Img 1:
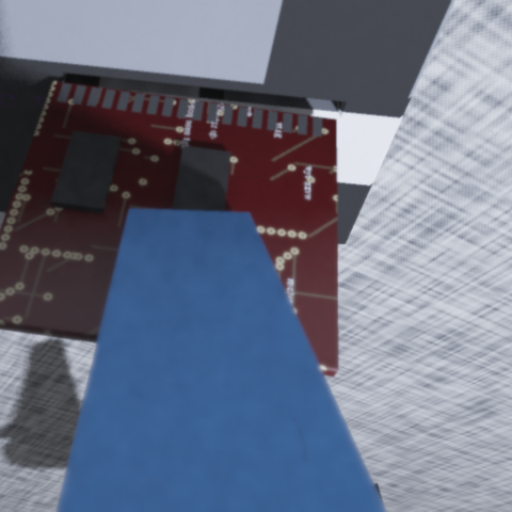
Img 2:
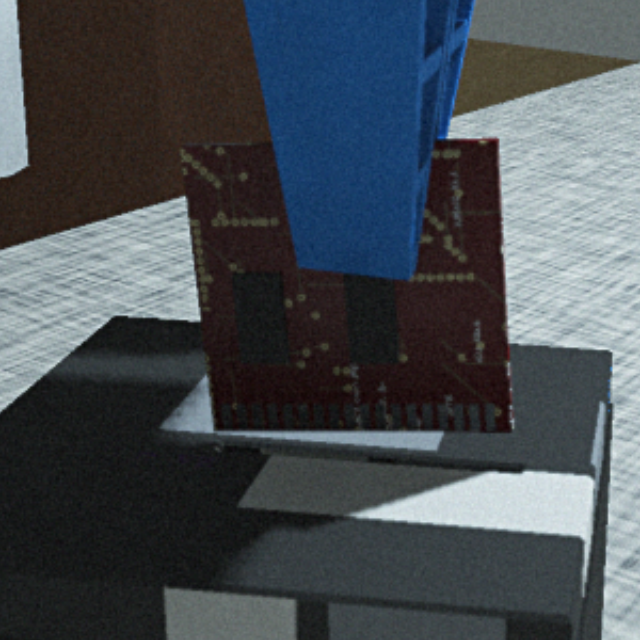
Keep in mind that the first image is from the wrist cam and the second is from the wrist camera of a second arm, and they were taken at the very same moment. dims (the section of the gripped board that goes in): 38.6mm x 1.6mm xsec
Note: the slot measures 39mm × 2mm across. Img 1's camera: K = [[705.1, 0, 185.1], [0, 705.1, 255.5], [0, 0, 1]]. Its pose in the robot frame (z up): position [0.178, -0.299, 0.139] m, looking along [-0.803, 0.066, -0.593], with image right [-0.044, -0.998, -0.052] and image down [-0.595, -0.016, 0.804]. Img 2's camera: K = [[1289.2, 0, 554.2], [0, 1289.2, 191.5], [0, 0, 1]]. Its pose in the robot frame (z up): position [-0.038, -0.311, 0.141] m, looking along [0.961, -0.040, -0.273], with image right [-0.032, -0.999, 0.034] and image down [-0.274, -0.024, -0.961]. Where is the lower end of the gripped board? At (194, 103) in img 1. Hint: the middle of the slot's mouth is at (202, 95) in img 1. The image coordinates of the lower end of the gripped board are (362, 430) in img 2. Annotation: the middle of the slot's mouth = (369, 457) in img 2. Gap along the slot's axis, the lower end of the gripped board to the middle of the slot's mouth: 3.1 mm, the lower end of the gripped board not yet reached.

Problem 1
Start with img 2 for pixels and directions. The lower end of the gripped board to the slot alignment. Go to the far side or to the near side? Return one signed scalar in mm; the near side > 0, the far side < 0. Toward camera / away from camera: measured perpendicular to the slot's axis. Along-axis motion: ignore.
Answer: +1.4
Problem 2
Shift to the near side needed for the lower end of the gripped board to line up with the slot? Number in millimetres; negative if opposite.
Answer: +1.4
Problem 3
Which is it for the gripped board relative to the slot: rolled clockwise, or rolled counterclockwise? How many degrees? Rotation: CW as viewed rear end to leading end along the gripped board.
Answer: counterclockwise, 1°
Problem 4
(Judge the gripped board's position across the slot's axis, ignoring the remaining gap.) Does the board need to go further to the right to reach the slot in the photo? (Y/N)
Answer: Y
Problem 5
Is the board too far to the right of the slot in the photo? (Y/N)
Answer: N
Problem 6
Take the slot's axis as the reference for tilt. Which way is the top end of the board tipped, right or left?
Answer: It's tipped left.
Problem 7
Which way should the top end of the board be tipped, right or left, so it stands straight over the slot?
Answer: It should be tipped right.
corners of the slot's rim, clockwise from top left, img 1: (62, 74), (342, 104), (338, 114), (63, 86)
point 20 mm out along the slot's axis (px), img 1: (196, 203)
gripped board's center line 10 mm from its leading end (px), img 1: (185, 156)
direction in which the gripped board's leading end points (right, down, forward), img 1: [0.12, -0.80, 0.59]
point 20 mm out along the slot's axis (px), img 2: (368, 310)
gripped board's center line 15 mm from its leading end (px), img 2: (353, 320)
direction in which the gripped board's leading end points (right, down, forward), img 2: [0.04, 0.96, 0.27]
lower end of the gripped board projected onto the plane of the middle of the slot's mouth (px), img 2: (362, 452)
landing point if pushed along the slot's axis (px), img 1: (195, 88)
